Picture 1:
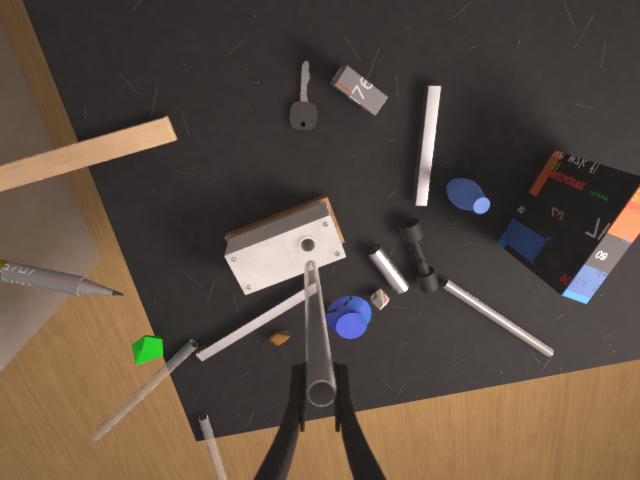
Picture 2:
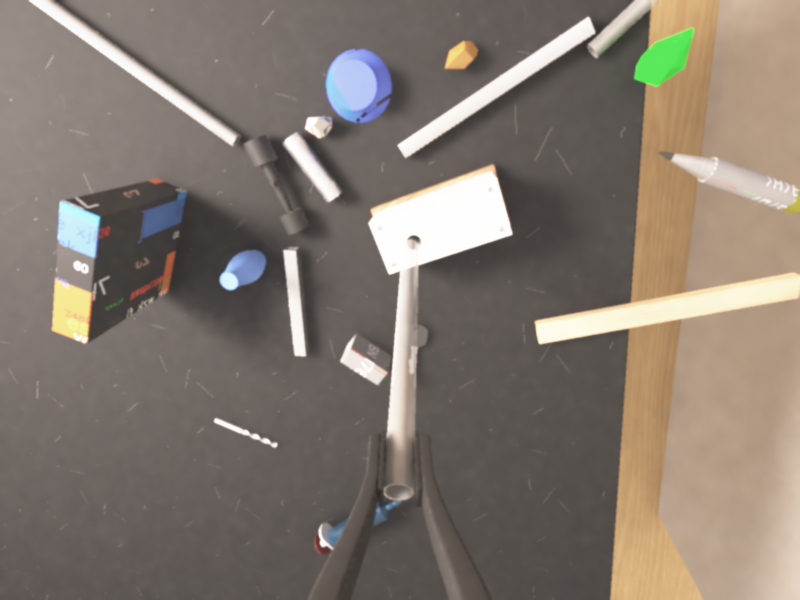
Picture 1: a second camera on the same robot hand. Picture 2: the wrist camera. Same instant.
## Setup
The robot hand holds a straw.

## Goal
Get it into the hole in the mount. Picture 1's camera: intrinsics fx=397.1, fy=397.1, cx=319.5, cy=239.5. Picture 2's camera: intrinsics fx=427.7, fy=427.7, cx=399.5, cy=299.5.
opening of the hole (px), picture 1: (307, 245)
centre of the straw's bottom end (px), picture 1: (310, 267)
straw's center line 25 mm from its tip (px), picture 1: (311, 277)
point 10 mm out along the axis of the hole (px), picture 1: (308, 250)
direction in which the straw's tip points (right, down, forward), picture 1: [-0.04, -0.20, 0.98]
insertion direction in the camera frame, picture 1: [-0.09, -0.40, 0.91]
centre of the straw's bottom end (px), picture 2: (410, 246)
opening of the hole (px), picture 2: (413, 242)
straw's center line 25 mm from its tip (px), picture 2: (409, 268)
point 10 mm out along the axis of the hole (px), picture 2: (412, 246)
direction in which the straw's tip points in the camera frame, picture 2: [0.04, -0.59, 0.81]
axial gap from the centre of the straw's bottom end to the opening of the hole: 0.0266 m
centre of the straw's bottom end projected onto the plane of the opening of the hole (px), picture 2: (413, 235)
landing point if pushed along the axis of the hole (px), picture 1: (308, 251)

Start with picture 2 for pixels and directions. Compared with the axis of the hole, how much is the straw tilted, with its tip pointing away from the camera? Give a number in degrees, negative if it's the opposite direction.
-12

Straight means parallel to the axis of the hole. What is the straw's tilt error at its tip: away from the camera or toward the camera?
The tip is off by 12° toward the camera.

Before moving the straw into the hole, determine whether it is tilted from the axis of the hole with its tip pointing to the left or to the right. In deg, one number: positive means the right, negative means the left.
-5

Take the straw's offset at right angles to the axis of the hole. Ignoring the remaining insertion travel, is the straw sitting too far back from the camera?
No.

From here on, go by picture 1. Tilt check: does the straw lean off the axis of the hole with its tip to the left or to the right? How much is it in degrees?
1 degree right
